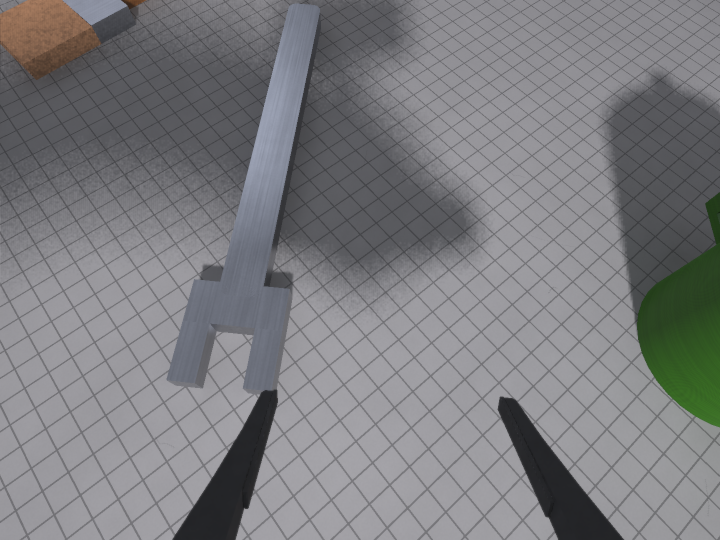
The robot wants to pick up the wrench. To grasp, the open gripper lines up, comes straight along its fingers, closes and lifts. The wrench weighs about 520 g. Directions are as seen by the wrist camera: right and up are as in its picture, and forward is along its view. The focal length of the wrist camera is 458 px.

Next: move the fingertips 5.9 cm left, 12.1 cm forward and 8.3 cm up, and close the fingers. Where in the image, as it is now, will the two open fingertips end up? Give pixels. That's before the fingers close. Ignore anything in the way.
(206, 175) and (317, 179)

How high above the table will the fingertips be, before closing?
0.6 cm

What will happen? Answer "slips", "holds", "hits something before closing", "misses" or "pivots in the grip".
holds

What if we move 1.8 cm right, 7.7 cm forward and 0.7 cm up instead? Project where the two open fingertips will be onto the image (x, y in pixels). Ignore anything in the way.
(351, 330) and (487, 334)

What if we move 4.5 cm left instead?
(108, 395) and (329, 402)
